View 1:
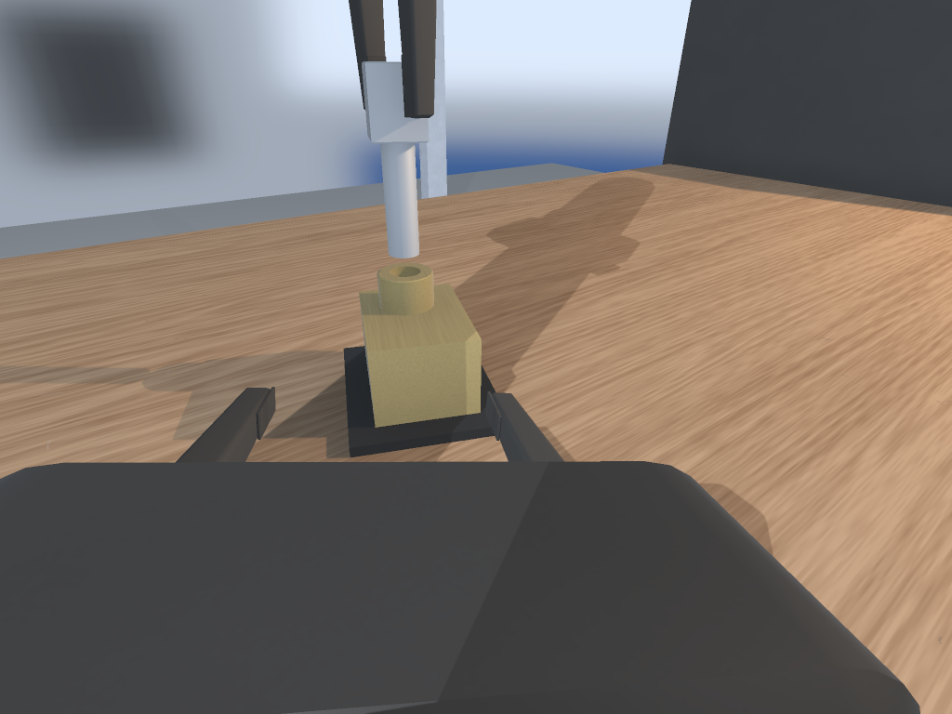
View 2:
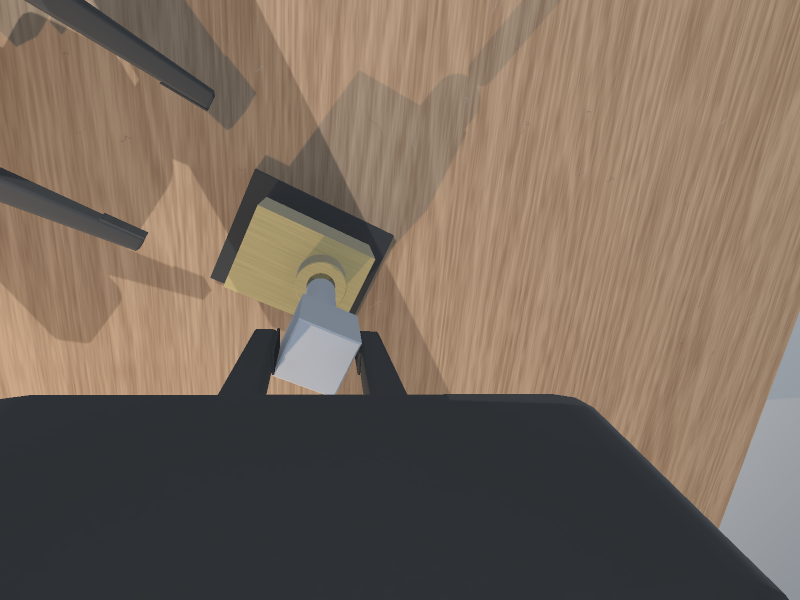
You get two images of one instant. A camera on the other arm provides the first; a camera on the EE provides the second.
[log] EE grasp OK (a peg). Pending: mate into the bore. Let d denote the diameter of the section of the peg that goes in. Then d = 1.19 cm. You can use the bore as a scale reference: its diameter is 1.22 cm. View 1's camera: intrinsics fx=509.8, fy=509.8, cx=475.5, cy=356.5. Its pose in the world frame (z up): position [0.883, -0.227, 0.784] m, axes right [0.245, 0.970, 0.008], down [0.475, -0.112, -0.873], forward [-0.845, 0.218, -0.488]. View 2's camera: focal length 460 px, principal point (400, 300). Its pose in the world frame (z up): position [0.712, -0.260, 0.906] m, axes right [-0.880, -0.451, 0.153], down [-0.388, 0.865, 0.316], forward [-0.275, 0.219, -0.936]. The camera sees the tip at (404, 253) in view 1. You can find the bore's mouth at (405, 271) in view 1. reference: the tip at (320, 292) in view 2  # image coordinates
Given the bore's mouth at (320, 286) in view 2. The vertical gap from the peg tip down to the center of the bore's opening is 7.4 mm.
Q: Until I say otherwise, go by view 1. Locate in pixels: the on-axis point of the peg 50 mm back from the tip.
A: (395, 110)
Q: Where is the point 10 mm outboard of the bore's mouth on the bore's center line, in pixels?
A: (403, 246)
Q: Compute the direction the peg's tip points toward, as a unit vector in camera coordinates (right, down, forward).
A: [-0.01, 0.87, 0.49]
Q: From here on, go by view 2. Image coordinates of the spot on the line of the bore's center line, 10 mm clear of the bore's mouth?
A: (320, 294)
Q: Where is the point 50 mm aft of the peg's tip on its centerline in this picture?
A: (318, 340)
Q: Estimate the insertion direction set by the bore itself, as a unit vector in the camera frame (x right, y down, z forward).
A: [-0.15, -0.32, 0.94]
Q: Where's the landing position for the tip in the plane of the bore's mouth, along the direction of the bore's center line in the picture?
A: (320, 286)
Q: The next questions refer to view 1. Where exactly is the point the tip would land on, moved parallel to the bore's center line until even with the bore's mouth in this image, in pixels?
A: (405, 271)
